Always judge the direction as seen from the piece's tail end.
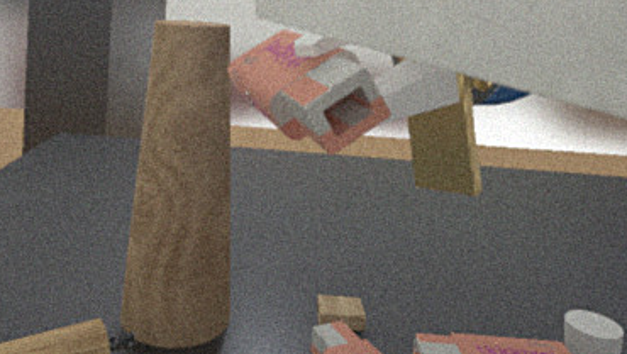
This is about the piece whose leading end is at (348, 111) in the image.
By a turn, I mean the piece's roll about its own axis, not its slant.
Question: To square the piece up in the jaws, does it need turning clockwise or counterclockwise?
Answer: Counterclockwise

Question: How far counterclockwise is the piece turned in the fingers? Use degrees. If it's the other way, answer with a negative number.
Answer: -21
